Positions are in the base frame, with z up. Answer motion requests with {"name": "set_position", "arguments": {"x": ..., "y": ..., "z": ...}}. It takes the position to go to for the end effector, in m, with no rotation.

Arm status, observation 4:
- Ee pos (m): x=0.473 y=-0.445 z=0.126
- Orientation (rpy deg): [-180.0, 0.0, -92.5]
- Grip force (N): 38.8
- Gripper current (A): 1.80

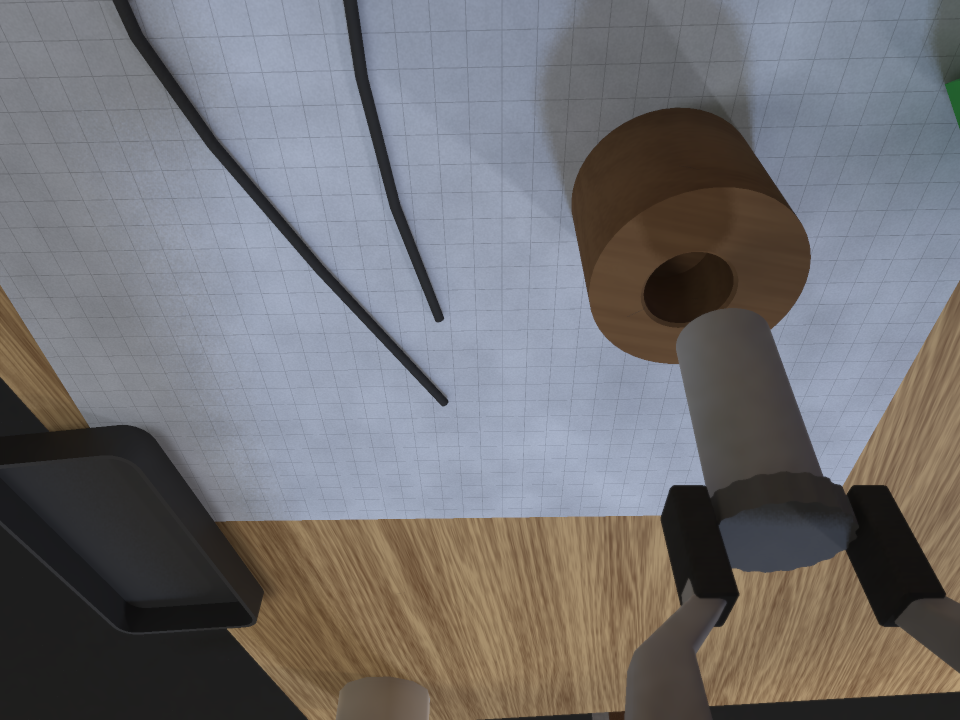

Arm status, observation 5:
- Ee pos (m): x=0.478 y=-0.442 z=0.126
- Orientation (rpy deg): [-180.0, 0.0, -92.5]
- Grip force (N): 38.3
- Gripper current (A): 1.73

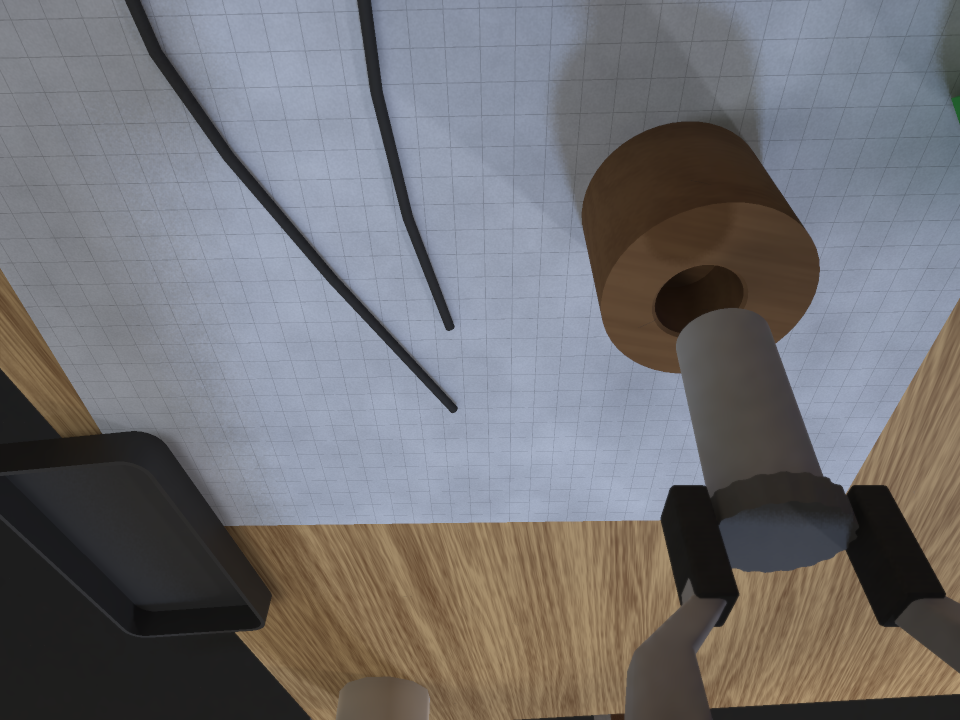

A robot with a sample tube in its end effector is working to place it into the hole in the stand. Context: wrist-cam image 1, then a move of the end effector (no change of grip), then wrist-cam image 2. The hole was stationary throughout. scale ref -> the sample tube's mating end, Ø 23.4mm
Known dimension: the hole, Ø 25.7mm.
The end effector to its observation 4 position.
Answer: {"name": "set_position", "arguments": {"x": 0.473, "y": -0.445, "z": 0.126}}
